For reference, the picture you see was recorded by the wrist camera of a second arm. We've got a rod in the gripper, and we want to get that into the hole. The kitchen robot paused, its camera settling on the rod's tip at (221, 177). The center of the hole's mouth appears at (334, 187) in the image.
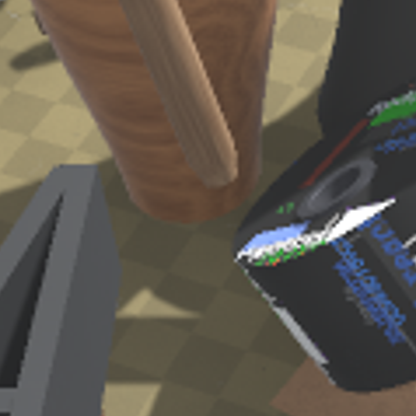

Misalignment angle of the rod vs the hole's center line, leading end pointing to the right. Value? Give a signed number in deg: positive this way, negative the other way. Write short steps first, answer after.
Leading end at (221, 177)
30 mm back along its center line: (163, 39)
If it were straight, that would be at (121, 49)
The difference has a component of 40.5 px to the right
At about 5.6 px/mm, that's 40.5 / 5.6 = 7.2 mm
Its tail end leans asin(7.2 / 30) = 14° that way, so its leading end points to the left
Answer: -14
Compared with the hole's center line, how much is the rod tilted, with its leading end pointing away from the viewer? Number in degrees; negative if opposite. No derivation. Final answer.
16
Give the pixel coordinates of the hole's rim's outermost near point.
(340, 194)
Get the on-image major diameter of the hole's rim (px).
62
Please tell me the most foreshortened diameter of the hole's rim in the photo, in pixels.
17
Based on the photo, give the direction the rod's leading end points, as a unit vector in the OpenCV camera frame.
[0.28, 0.78, 0.56]
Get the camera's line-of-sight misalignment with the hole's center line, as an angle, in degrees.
74
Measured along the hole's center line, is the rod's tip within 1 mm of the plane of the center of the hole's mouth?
No
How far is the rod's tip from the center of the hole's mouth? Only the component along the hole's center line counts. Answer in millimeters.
13.0 mm
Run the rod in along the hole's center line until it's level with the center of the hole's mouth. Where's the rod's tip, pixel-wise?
(262, 230)
